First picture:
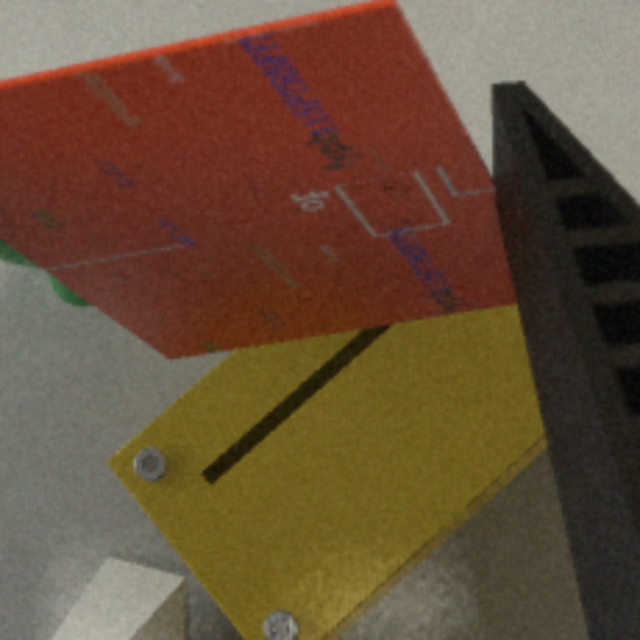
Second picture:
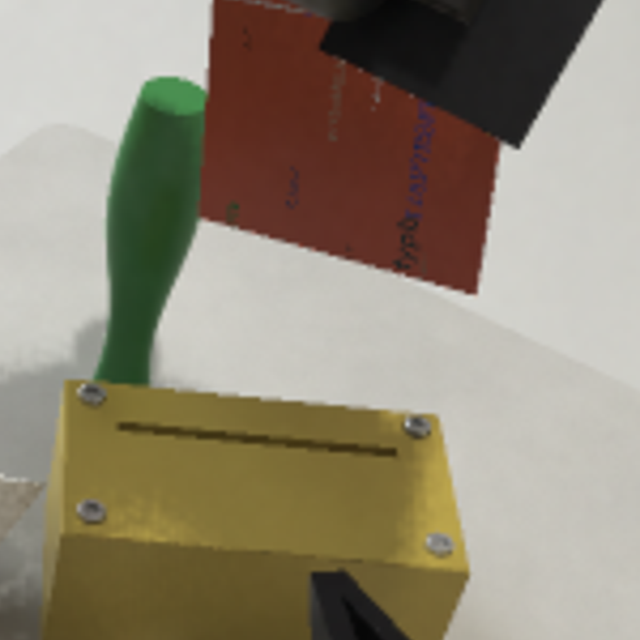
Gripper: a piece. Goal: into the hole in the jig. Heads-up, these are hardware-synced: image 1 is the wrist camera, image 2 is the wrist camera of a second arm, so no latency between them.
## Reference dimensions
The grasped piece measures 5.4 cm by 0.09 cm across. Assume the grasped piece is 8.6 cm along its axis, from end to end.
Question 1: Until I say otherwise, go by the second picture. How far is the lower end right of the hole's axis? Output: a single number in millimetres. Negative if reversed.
4.0
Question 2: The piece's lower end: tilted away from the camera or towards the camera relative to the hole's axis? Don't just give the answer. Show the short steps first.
If it were straight, the piece would be seen about 55° from end-on
It's seen about 66° from end-on
Its top leans 66 - 55 = 11° away from the camera, so its lower end points towards the camera
=> towards
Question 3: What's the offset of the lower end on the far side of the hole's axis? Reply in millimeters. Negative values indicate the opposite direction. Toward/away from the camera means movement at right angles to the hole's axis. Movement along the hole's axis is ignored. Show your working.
Lower end at (331, 255), hole at (258, 439)
Gap along the axis ≈ 50.2 mm
Pushed straight in, it lands at (274, 461)
Its miss has a component of 17.4 px towards the camera
Scale that way ≈ 3.39 px/mm
Offset = 17.4 / 3.39 = 5.1 mm
=> -5.1
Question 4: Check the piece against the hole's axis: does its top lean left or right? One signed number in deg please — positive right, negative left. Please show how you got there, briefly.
Lower end at (331, 255)
30 mm back along its center line: (350, 87)
If it were straight, that would be at (373, 106)
The difference has a component of 27.2 px left
At about 6.15 px/mm, that's 27.2 / 6.15 = 4.4 mm
Its top leans asin(4.4 / 30) = 8° that way, so its lower end points right
=> -8
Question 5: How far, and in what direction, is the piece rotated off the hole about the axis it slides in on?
35 degrees clockwise
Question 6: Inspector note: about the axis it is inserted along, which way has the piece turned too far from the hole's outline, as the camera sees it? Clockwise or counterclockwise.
clockwise
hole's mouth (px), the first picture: (334, 365)
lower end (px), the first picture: (356, 327)
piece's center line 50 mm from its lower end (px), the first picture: (234, 199)
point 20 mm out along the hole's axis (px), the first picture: (326, 345)
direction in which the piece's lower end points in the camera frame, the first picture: [0.32, 0.44, 0.84]
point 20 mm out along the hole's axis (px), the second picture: (279, 362)
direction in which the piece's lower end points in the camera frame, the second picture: [-0.01, 0.84, 0.54]
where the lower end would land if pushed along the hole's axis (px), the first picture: (370, 382)
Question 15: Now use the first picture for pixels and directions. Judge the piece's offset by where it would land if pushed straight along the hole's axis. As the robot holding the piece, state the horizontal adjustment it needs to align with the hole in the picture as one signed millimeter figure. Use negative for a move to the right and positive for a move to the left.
+5.9 mm
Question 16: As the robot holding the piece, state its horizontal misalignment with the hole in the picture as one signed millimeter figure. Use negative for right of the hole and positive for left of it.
-5.9 mm
